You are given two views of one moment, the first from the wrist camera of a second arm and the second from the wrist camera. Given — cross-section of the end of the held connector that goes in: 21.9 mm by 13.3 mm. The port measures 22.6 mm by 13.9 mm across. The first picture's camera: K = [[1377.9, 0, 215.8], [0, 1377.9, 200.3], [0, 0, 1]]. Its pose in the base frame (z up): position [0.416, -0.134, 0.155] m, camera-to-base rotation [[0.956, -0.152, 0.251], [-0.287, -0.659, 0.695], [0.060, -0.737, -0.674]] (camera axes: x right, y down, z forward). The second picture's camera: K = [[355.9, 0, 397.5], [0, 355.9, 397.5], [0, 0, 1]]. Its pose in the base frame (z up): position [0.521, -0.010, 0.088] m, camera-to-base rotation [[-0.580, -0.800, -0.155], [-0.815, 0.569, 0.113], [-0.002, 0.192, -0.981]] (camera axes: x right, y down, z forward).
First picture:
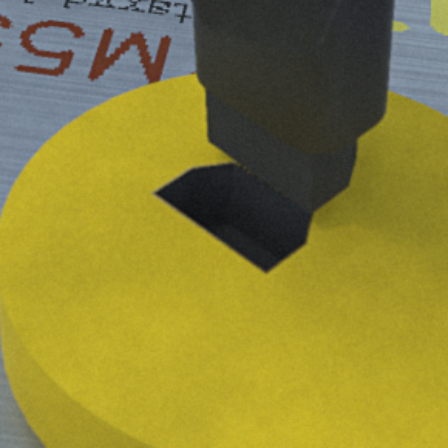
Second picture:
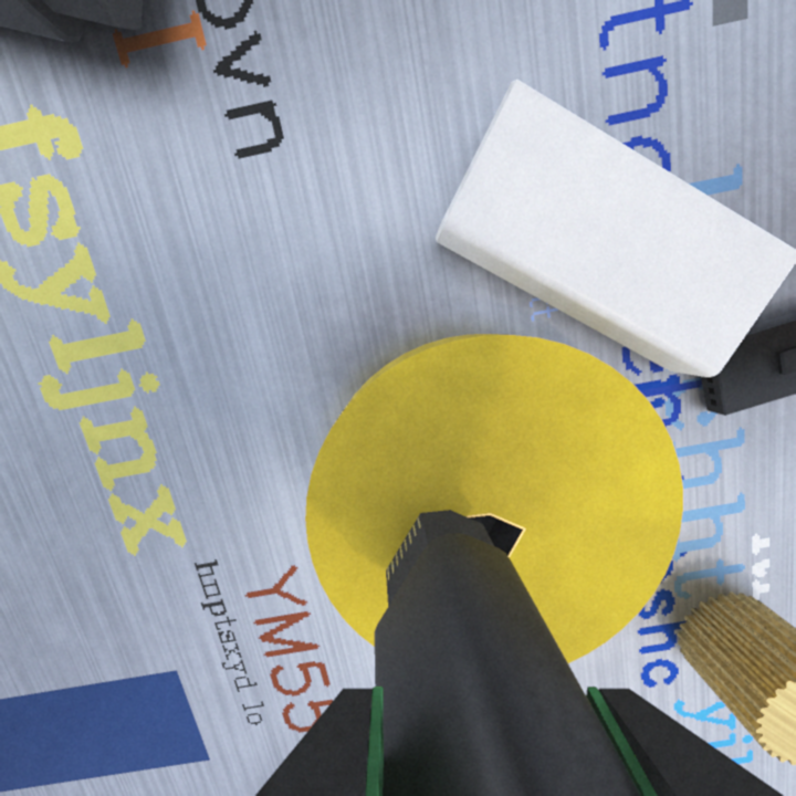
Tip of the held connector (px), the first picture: [289, 156]
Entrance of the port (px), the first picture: [240, 209]
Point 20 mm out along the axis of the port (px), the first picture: [250, 103]
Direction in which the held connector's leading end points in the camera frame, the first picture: [0.03, 0.70, 0.72]
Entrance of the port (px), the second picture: [472, 558]
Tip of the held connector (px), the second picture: [429, 552]
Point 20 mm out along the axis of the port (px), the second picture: [496, 633]
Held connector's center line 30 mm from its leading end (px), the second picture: [467, 706]
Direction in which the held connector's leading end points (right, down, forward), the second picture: [-0.08, -0.26, 0.96]
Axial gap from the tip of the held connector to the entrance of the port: 3.8 mm
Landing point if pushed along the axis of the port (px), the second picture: [428, 542]
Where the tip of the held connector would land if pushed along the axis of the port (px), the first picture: [286, 175]

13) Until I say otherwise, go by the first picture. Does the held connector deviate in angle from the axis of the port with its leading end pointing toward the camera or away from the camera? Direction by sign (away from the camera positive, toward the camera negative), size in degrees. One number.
4

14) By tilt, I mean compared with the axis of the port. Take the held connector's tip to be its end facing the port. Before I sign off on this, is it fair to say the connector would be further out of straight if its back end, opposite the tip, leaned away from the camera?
No

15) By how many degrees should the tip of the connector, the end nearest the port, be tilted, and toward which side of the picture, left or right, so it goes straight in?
5° to the left

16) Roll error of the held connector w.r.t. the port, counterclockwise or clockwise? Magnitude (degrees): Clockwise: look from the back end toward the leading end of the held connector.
Clockwise, 3°

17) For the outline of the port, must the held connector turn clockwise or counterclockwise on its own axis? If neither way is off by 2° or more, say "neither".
Counterclockwise

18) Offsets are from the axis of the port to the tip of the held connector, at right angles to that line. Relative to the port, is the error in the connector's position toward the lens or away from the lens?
Away from the lens

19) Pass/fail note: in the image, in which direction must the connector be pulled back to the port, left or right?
Left

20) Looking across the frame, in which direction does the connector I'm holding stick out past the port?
To the right.
